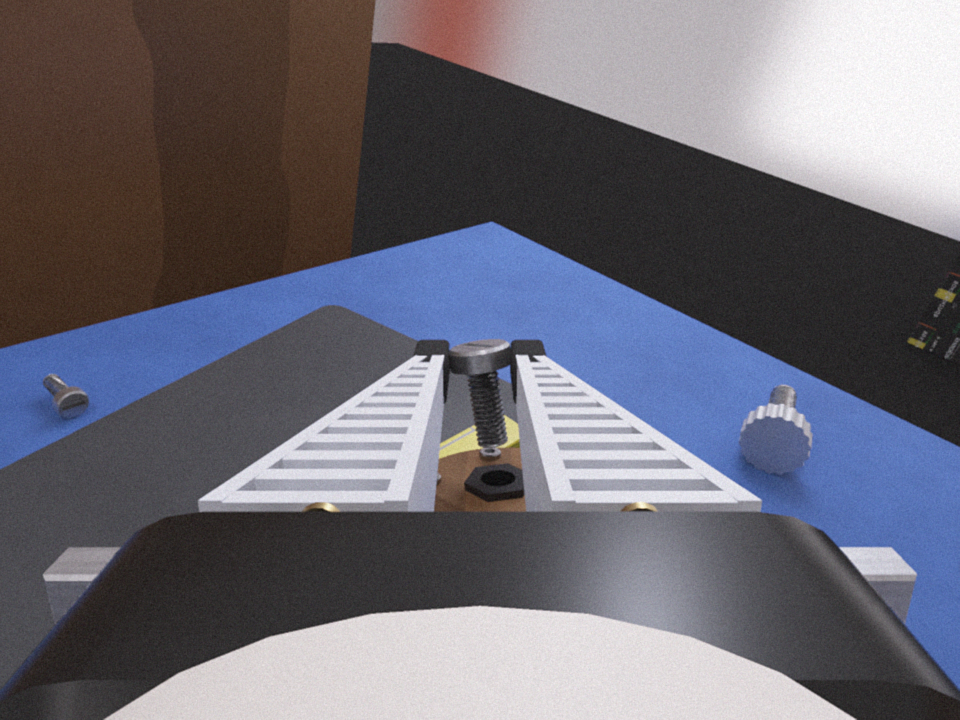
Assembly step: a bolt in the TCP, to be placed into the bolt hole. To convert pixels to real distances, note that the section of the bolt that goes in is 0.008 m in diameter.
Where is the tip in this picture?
[492, 442]
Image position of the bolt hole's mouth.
[498, 478]
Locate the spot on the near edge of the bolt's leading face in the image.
[492, 448]
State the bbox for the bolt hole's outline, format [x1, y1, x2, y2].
[480, 470, 515, 486]
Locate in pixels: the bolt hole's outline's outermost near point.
[498, 486]
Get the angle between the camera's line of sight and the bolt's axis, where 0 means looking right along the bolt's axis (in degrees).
71.1°
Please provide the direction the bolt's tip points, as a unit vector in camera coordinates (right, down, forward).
[0.15, 0.97, 0.21]
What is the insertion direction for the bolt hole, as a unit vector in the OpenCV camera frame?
[0.03, 0.95, 0.30]
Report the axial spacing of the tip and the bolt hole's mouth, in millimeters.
7.7 mm
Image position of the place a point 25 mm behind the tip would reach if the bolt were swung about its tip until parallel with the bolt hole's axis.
[490, 346]
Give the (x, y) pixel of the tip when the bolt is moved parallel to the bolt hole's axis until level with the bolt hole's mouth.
[493, 470]
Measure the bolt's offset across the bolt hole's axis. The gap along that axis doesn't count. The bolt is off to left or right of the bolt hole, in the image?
Left
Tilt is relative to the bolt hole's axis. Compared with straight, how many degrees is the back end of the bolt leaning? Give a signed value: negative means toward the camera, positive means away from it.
+5.4°
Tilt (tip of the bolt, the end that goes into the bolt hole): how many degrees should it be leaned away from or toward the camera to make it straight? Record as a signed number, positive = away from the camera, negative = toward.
5.4°
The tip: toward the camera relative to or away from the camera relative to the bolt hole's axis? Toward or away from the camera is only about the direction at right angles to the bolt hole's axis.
away
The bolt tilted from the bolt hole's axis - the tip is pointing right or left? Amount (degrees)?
right, 6.9°
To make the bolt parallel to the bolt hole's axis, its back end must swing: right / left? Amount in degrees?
right, 6.9°
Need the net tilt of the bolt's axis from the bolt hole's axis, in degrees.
8.7°
